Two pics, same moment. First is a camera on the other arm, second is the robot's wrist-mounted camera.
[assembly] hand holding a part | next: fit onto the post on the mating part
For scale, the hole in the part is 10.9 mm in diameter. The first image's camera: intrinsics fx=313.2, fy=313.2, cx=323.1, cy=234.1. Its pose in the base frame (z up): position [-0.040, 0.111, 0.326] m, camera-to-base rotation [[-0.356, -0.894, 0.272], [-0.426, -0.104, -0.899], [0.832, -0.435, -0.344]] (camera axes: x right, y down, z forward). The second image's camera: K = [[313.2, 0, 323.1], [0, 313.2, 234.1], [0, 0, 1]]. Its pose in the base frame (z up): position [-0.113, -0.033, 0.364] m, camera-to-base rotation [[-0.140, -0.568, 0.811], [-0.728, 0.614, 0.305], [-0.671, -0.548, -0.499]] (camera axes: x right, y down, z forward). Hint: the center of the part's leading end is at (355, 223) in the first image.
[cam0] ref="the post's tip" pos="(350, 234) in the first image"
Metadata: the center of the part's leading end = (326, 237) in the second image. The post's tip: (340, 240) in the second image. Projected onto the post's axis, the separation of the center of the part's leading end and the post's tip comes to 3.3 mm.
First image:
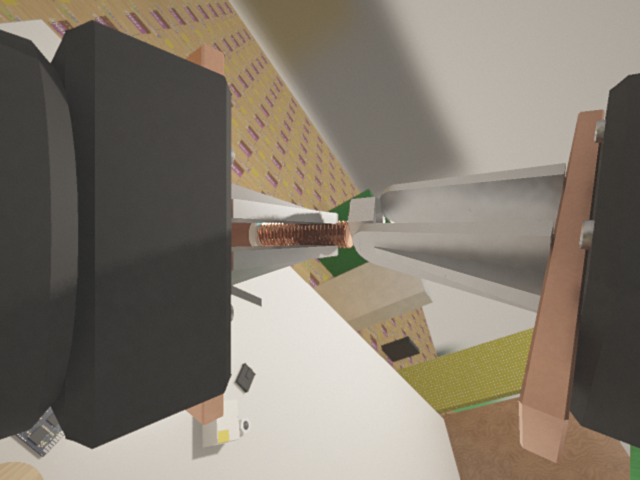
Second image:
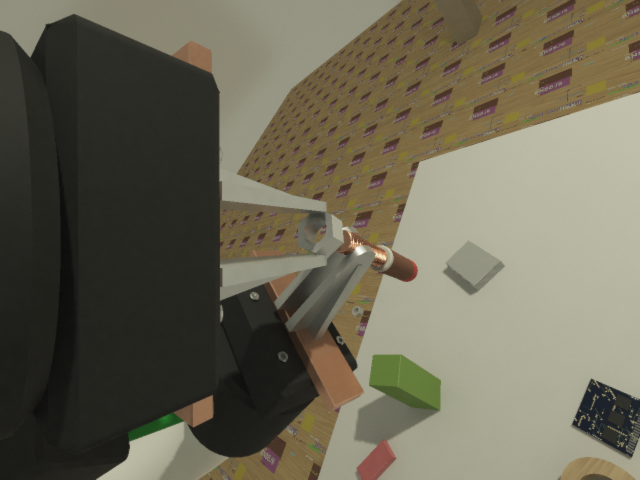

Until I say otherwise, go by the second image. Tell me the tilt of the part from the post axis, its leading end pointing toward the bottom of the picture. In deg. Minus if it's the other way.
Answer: 4
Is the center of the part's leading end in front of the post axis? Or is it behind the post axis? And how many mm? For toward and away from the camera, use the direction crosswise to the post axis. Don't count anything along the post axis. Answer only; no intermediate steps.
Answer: 5.0 mm behind
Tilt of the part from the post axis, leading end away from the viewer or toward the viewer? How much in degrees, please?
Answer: 2° toward
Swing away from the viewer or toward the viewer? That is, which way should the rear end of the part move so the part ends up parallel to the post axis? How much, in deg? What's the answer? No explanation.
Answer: 2° toward
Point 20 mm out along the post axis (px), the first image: (405, 234)
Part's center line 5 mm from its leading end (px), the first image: (369, 222)
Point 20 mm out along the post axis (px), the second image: (313, 227)
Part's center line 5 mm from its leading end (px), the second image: (319, 233)
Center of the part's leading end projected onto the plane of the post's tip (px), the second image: (330, 239)
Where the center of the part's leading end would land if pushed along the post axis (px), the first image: (347, 223)
